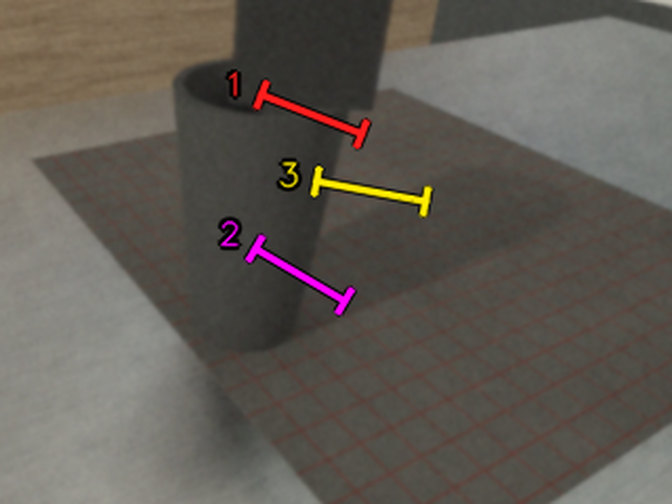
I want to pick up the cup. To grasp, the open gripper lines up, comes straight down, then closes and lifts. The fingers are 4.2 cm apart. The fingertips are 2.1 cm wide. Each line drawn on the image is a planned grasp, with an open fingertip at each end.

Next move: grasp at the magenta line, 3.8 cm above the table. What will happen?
It's held firmly, and lifts cleanly.
